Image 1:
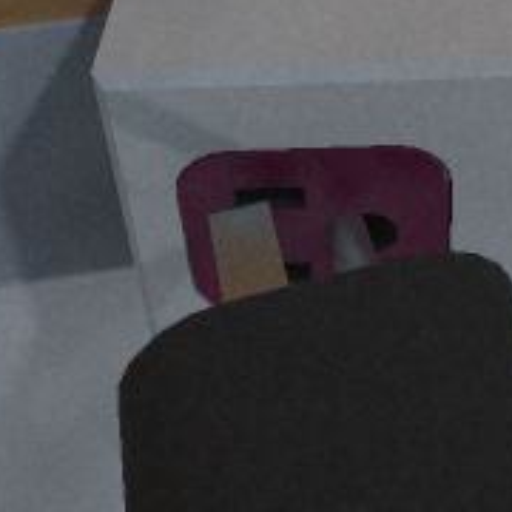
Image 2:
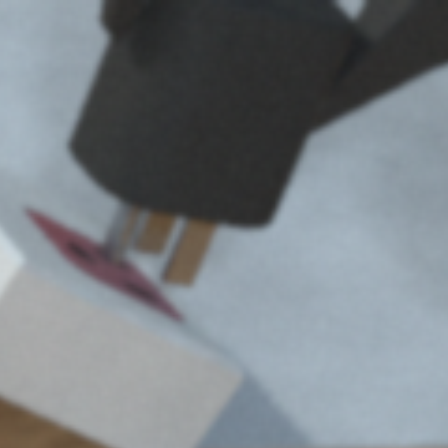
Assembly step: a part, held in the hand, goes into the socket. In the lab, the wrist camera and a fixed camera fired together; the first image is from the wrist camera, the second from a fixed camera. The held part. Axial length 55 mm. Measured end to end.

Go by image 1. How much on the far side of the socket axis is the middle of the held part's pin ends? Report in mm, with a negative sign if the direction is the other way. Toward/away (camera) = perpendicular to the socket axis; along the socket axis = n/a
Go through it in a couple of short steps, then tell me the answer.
Image 1: leading end at (290, 238), socket at (317, 235)
Image 2: leading end at (137, 264), socket at (105, 264)
Let g be the gap along the axis, d the offset away from image 1's camera, and s the offset to the right in image 1
s ≈ -3.0 mm
In image 1 it looks 0.3 mm out along the axis: 0.78 g + 0.62 d + 0.01 s = 0.3
In image 2 it looks 3.3 mm out along the axis: 0.98 g + 0.16 d - 0.1 s = 3.3
Solving: g = 3.7 mm, d = -4.2 mm
Answer: -4.2
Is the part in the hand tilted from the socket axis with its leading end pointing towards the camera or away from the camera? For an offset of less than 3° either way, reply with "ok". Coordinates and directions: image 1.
ok
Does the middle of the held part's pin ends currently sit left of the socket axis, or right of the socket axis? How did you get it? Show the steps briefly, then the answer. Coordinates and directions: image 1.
Leading end at (290, 238), socket at (317, 235)
Gap along the axis ≈ 3.8 mm
Pushed straight in, it lands at (291, 210)
Its miss has a component of 26.6 px left
Scale that way ≈ 8.84 px/mm
Offset = 26.6 / 8.84 = 3.0 mm
Answer: Left
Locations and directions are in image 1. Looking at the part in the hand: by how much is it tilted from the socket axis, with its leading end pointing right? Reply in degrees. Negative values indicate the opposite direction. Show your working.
Leading end at (290, 238)
20 mm back along its center line: (336, 415)
If it were straight, that would be at (282, 423)
The difference has a component of 54.6 px right
At about 10.96 px/mm, that's 54.6 / 10.96 = 5.0 mm
Its rear end leans asin(5.0 / 20) = 14° that way, so its leading end points left
Answer: -14
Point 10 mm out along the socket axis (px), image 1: (316, 315)
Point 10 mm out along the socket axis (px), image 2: (136, 219)
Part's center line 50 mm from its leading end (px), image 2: (240, 10)
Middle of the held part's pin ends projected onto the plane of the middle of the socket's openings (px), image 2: (125, 281)
